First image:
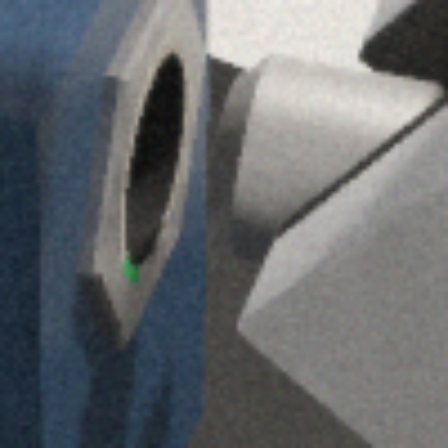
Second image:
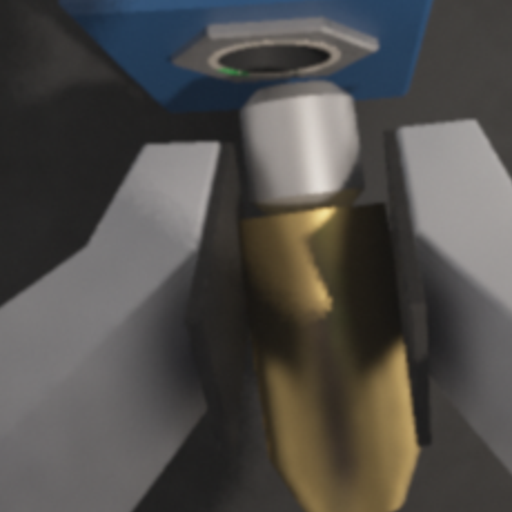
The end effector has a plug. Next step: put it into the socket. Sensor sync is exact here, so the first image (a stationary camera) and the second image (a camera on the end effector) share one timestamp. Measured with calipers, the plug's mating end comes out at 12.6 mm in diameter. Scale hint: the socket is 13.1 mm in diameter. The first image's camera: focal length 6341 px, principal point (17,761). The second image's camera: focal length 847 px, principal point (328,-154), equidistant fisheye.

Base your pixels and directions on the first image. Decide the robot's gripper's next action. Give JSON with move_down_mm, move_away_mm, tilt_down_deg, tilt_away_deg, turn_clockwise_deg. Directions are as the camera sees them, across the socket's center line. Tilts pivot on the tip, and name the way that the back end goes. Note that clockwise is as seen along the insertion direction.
{"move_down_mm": 1.3, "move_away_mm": -1.5, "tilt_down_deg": -1, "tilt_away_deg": -5, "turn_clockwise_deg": 0}
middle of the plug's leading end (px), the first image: (223,149)
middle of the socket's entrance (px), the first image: (154,159)
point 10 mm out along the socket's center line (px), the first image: (314,188)
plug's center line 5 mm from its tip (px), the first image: (304,165)
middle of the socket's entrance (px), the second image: (274,59)
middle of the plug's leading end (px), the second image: (294,89)
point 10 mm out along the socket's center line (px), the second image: (279,145)
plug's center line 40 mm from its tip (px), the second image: (343,438)
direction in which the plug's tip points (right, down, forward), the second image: [-0.14, -0.89, 0.43]
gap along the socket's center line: 3.7 mm
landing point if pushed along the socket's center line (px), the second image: (292,57)
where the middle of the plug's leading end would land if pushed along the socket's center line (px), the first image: (163,138)

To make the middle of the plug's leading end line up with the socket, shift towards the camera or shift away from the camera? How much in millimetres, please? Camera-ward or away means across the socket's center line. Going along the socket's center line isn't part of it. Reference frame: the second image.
away, 0.2 mm
